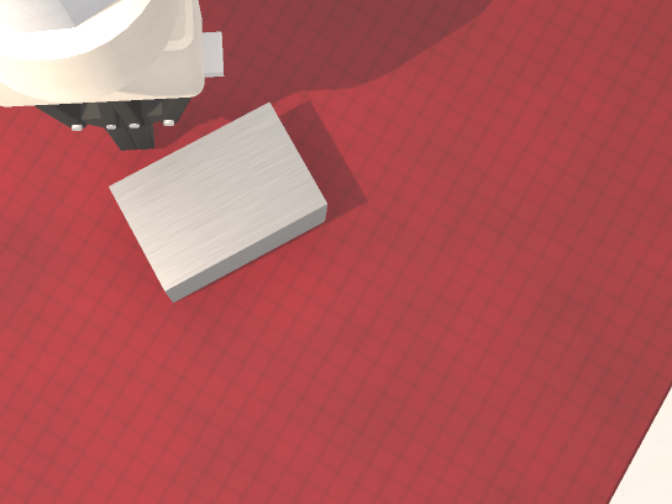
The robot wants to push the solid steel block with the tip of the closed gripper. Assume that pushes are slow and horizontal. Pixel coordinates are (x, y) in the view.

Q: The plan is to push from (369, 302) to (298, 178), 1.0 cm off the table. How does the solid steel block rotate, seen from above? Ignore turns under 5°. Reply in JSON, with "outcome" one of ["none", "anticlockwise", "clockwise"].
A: {"outcome": "anticlockwise"}
